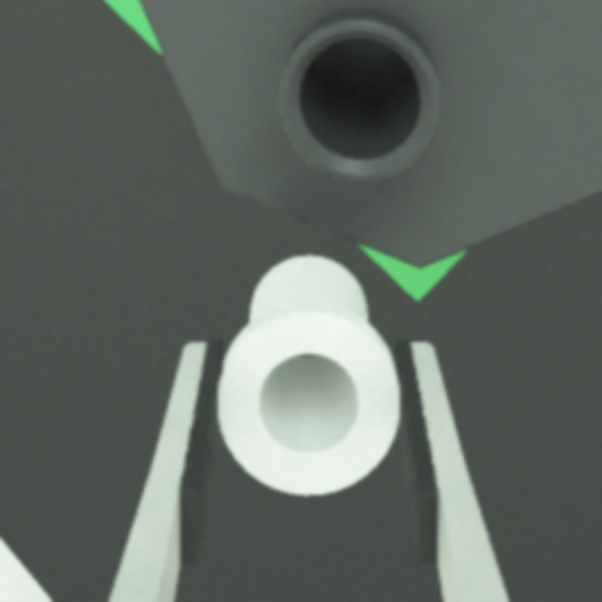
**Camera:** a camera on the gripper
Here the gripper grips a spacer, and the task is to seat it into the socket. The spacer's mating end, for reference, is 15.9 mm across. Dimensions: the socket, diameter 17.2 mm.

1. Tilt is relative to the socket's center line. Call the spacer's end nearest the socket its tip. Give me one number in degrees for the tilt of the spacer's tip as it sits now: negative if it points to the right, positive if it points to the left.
+5°
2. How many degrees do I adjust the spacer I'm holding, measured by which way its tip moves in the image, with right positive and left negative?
5°
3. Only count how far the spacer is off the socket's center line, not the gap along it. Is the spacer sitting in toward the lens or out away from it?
out
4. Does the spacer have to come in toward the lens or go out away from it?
in
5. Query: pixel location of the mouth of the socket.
(359, 103)
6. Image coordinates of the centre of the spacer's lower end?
(308, 314)
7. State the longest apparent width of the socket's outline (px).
126 px
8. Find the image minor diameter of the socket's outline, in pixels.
121 px
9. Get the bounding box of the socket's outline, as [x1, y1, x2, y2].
[298, 41, 421, 164]
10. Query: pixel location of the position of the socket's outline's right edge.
(421, 111)
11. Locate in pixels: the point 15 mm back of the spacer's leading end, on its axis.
(308, 394)
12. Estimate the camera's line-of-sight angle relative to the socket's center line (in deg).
21 degrees
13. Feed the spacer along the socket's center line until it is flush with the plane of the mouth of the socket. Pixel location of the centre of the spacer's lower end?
(310, 305)
